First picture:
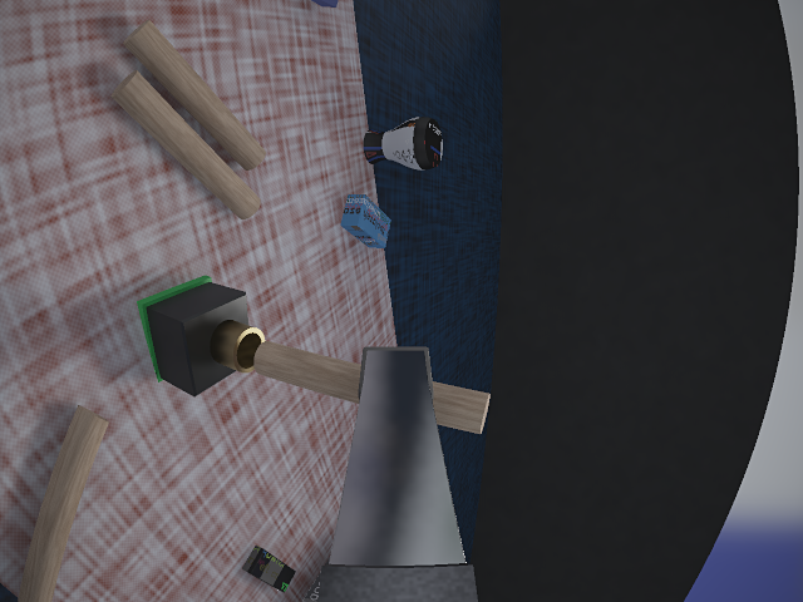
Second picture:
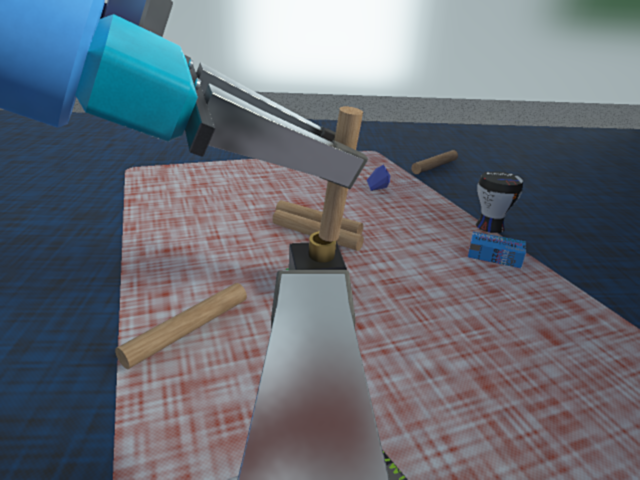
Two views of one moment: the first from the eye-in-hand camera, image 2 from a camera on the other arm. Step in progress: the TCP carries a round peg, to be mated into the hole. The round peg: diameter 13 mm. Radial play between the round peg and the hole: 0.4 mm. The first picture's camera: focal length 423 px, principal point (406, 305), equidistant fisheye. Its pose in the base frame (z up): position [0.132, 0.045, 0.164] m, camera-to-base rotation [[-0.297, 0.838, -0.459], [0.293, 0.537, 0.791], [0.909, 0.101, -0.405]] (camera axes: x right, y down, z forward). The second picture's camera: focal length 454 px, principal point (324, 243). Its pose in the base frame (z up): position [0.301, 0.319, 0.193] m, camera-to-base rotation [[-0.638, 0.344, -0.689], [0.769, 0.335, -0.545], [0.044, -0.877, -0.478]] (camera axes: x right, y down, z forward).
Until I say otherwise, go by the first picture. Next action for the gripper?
Tilt the round peg's tail end 3° toward the bottom of the picture and 3° nearer to the camera, pivoting on its tip. Move the round peg 0.1 cm toward the top of the picture and 0.4 cm nearer to the camera. Then guide it straight in.
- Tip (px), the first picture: (264, 357)
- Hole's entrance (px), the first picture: (249, 350)
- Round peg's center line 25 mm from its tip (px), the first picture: (321, 374)
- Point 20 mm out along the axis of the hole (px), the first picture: (291, 365)
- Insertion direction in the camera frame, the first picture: [-0.91, -0.21, 0.36]
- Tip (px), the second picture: (328, 235)
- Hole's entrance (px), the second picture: (322, 238)
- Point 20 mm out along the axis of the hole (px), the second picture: (324, 212)
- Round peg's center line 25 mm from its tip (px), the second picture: (334, 201)
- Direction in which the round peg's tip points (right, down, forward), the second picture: [-0.15, 0.83, 0.55]
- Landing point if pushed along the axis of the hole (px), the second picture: (328, 241)
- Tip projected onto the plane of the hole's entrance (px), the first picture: (256, 354)
